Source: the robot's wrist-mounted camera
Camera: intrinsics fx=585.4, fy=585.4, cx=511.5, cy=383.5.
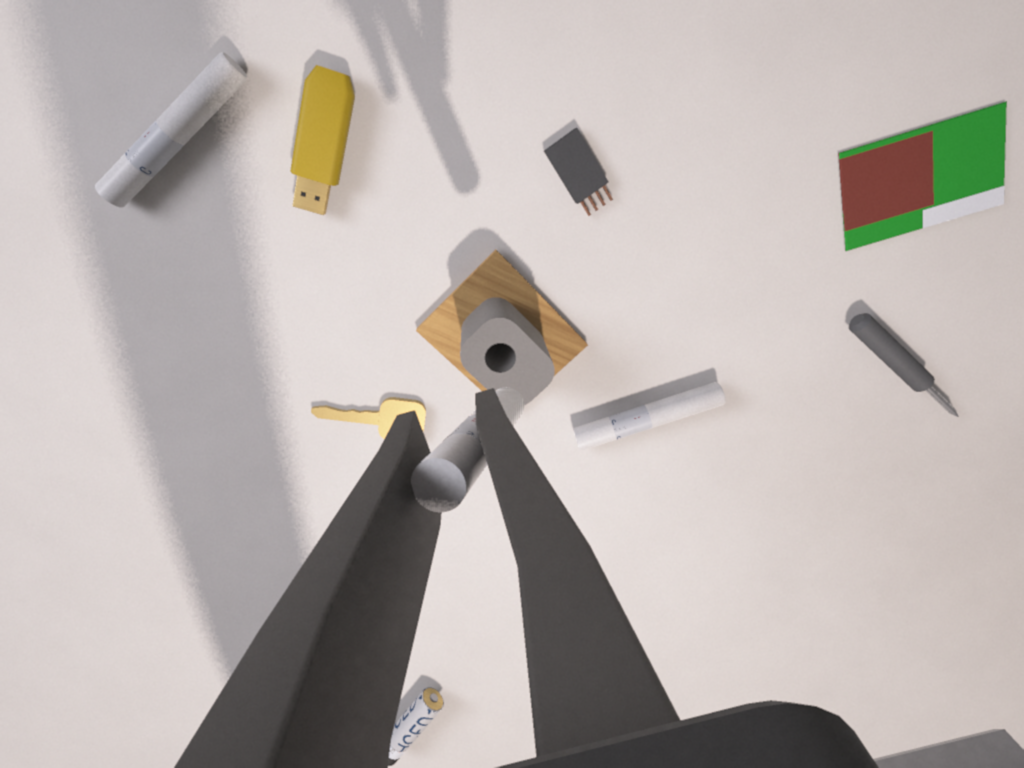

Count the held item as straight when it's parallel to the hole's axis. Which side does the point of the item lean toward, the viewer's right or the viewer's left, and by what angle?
The viewer's right, 12.9°
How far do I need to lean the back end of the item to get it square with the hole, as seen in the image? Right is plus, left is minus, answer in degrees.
12.9°
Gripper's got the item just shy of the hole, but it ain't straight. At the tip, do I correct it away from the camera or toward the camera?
Toward
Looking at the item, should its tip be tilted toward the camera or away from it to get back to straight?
toward
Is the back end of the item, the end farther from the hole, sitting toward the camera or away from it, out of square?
Toward the camera
